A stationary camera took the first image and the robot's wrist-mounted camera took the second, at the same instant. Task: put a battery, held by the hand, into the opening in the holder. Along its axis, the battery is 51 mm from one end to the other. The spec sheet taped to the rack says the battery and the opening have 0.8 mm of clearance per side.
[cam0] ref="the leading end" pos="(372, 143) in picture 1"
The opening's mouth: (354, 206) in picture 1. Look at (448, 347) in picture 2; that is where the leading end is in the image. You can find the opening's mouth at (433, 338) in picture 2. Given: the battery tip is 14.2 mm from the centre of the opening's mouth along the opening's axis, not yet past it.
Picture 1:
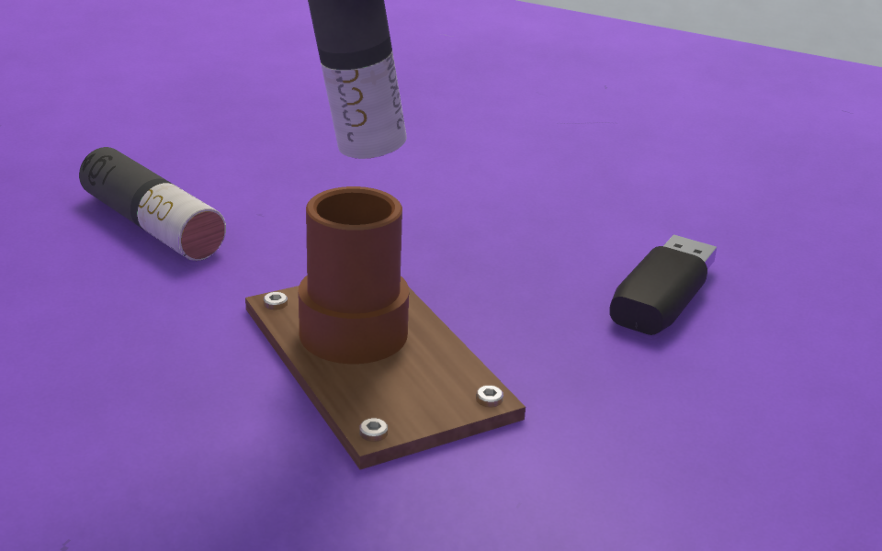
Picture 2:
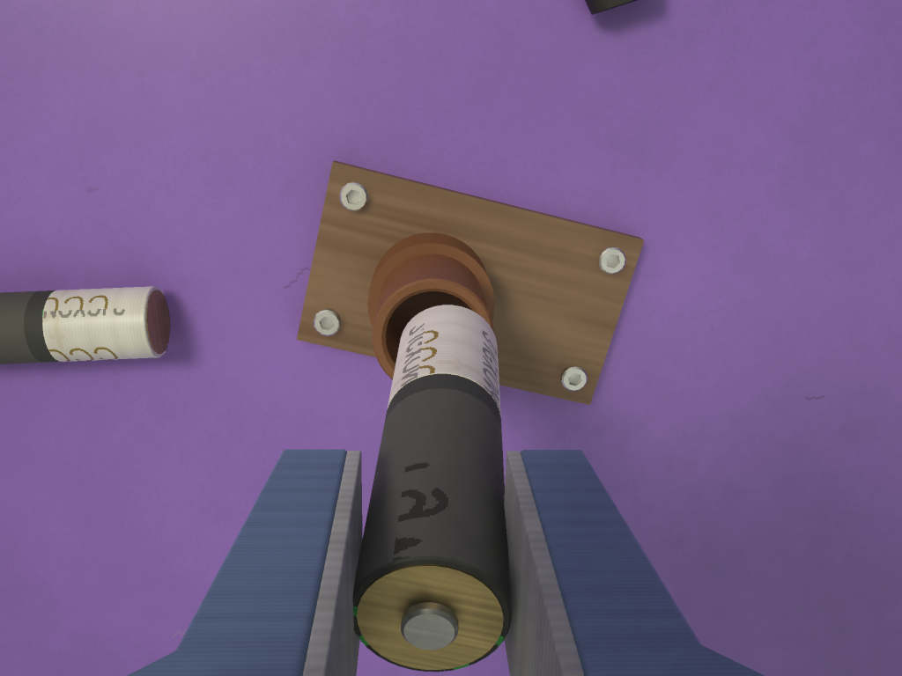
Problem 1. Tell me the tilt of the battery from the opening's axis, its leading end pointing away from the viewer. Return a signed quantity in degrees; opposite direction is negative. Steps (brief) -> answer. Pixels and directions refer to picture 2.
Leading end at (448, 347)
50 mm back along its center line: (430, 620)
If it were straight, that would be at (471, 539)
The difference has a component of 83.0 px away from the viewer
At about 9.96 px/mm, that's 83.0 / 9.96 = 8.3 mm
Its rear end leans asin(8.3 / 50) = 10° that way, so its leading end points toward the viewer
=> -10
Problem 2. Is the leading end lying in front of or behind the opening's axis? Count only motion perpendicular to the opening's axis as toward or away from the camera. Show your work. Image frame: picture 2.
Picture 2: leading end at (448, 347), opening at (433, 338)
Picture 1: leading end at (372, 143), opening at (354, 206)
Let g be the gap along the axis, d the offset away from picture 2's camera, and s the offset to the right in picture 2
s ≈ 2.2 mm
In picture 2 it looks 1.4 mm out along the axis: 0.31 g + 0.95 d - 0.03 s = 1.4
In picture 1 it looks 12.9 mm out along the axis: 0.9 g - 0.31 d - 0.32 s = 12.9
Solving: g = 14.1 mm, d = -3.0 mm
=> In front
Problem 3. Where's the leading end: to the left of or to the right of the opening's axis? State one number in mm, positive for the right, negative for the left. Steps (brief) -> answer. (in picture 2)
Leading end at (448, 347), opening at (433, 338)
Gap along the axis ≈ 14.2 mm
Pushed straight in, it lands at (445, 320)
Its miss has a component of 13.2 px to the right
Scale that way ≈ 6.05 px/mm
Offset = 13.2 / 6.05 = 2.2 mm
=> 2.2
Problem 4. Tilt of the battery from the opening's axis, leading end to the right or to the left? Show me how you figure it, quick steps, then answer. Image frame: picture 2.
Leading end at (448, 347)
50 mm back along its center line: (430, 620)
If it were straight, that would be at (471, 539)
The difference has a component of 49.1 px to the left
At about 11.69 px/mm, that's 49.1 / 11.69 = 4.2 mm
Its rear end leans asin(4.2 / 50) = 5° that way, so its leading end points to the right
=> Right
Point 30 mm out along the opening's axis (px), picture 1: (355, 70)
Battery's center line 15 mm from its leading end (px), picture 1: (360, 75)
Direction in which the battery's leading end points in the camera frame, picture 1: [0.13, 0.83, 0.55]
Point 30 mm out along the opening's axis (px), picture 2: (438, 411)
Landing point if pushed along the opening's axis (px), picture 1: (371, 205)
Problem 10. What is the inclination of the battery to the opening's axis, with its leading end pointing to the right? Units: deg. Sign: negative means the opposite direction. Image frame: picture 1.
10
